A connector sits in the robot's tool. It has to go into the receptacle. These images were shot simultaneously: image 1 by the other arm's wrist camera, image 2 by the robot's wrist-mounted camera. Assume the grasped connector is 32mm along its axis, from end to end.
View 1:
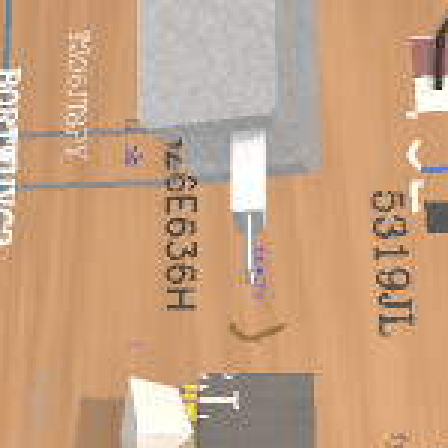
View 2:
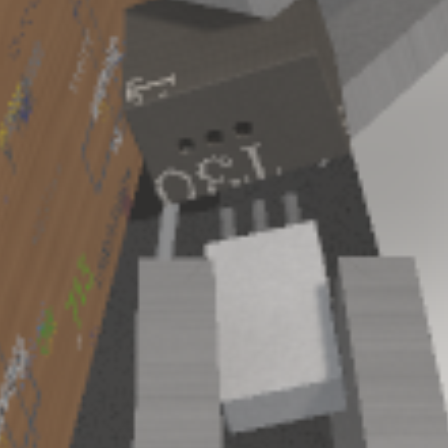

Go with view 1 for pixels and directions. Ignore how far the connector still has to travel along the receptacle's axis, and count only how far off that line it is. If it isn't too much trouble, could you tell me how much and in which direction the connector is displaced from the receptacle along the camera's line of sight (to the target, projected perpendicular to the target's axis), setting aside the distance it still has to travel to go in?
4 mm toward the camera
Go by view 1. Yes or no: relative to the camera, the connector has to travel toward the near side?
No
